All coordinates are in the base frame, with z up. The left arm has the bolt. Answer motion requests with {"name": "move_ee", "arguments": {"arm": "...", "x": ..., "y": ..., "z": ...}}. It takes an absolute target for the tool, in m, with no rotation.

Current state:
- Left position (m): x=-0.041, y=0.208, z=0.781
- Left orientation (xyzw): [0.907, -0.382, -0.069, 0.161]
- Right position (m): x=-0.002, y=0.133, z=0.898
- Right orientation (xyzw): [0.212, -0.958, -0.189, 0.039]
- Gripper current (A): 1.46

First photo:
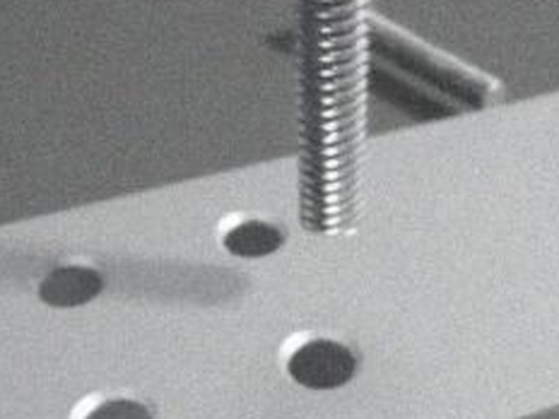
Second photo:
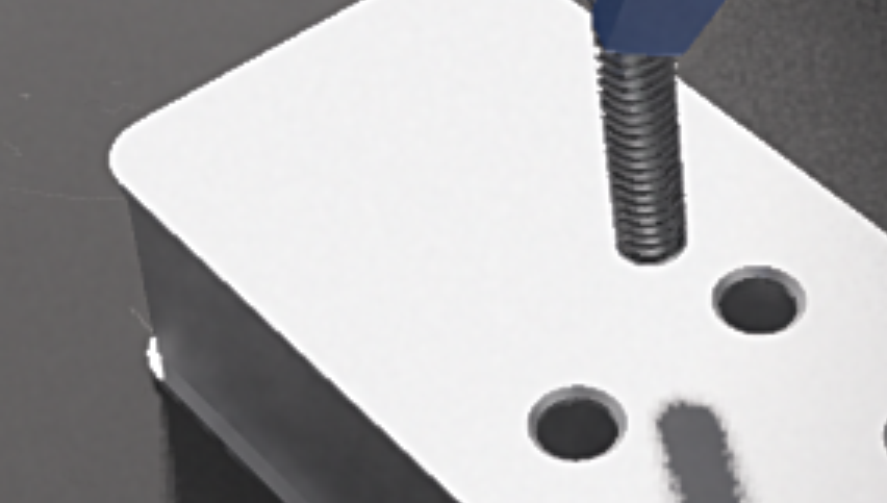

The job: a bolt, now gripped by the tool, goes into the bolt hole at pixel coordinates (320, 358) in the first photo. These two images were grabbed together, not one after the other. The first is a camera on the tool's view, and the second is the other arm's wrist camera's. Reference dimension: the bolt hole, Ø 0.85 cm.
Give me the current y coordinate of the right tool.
0.133

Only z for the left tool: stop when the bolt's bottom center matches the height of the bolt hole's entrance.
{"name": "move_ee", "arguments": {"arm": "left", "x": -0.041, "y": 0.208, "z": 0.769}}

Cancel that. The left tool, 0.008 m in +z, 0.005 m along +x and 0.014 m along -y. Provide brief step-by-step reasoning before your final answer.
Now at x=-0.041, y=0.208, z=0.781
Move by x=0.005, y=-0.014, z=0.008
x: -0.041 + 0.005 = -0.036
y: 0.208 - 0.014 = 0.194
z: 0.781 + 0.008 = 0.789
Final answer: {"name": "move_ee", "arguments": {"arm": "left", "x": -0.036, "y": 0.194, "z": 0.789}}
